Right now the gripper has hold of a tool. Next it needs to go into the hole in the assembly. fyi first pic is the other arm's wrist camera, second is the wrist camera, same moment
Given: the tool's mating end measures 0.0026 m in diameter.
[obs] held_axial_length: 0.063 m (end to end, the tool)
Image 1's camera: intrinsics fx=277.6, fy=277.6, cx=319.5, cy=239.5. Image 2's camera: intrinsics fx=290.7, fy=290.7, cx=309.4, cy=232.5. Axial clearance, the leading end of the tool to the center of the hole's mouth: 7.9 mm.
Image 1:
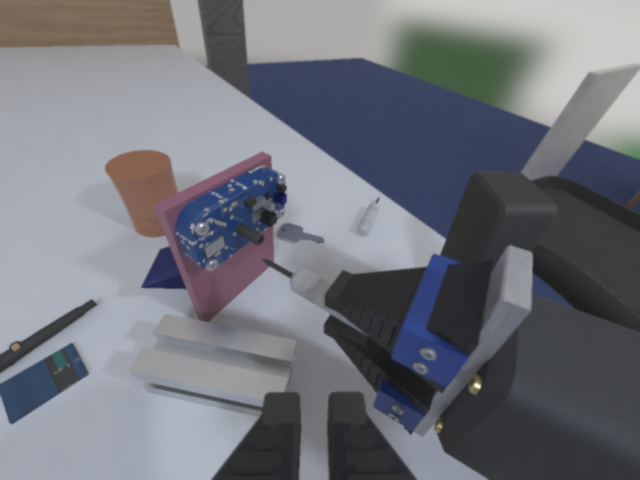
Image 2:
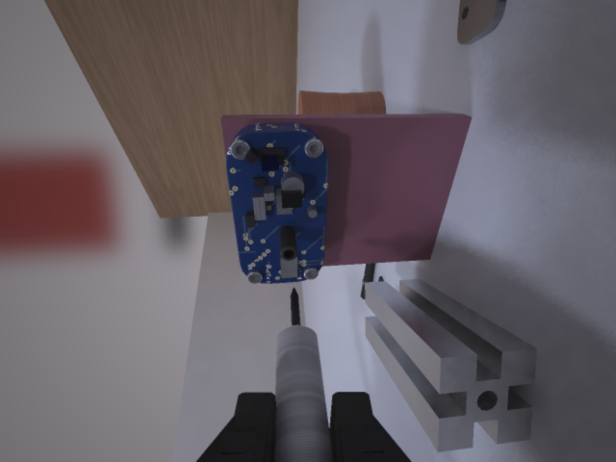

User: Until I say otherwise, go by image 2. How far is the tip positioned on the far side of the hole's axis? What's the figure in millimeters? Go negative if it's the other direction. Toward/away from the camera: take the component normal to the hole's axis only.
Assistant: +8.1

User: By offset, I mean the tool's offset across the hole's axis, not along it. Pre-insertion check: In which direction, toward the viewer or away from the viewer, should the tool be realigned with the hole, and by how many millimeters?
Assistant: Toward the viewer, 8.1 mm

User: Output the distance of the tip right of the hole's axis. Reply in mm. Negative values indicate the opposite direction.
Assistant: +0.5

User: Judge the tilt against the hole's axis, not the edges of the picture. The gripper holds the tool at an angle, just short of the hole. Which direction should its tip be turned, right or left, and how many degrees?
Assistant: Left, 2 degrees

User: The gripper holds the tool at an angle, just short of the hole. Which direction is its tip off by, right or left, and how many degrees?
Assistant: Right, 2 degrees
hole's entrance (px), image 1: [260, 240]
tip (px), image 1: [261, 258]
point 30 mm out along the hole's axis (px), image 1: [310, 269]
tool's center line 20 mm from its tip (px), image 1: [296, 278]
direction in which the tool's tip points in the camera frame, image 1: [-0.84, -0.41, 0.36]
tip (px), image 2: [293, 287]
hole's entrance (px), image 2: [289, 254]
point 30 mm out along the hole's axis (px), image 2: [295, 323]
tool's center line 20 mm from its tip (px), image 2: [296, 336]
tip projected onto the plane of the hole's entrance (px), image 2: [292, 272]
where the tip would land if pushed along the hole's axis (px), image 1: [249, 251]
